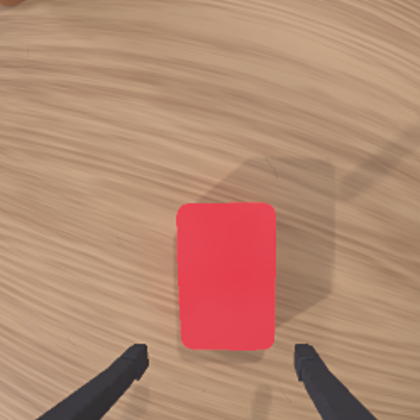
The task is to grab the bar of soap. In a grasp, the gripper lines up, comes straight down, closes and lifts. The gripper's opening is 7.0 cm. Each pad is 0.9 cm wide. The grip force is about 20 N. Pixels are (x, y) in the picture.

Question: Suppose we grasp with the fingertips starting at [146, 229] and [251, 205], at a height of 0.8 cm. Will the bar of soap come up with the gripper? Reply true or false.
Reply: false
